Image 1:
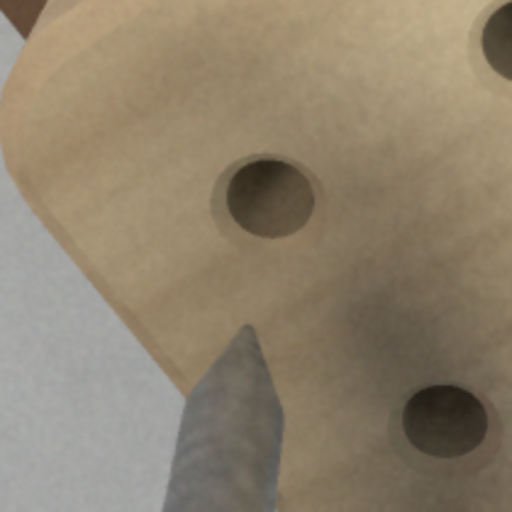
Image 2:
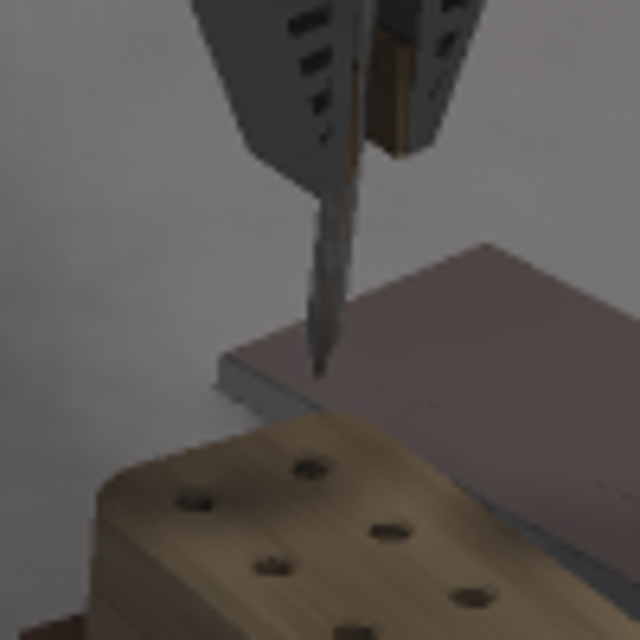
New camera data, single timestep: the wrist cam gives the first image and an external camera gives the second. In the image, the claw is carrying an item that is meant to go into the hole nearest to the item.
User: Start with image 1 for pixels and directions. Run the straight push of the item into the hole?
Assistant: Yes. It's lined up and straight, so guide it straight in.
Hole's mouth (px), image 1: [269, 206]
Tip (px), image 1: [247, 330]
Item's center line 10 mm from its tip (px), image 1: [225, 469]
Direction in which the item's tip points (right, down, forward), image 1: [0.11, -0.28, 0.95]
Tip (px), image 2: [318, 379]
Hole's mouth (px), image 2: [309, 465]
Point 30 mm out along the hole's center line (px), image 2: [335, 237]
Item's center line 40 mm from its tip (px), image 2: [354, 64]
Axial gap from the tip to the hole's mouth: 11.5 mm
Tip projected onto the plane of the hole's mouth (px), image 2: [308, 464]
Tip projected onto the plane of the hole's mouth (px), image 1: [266, 207]
